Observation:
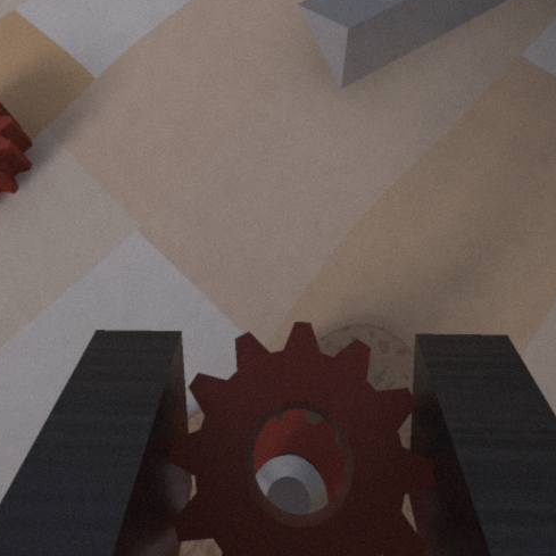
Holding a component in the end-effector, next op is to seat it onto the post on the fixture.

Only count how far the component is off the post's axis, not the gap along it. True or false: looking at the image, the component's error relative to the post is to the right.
True
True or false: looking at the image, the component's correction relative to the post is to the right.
False
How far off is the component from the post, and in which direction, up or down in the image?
4 mm up
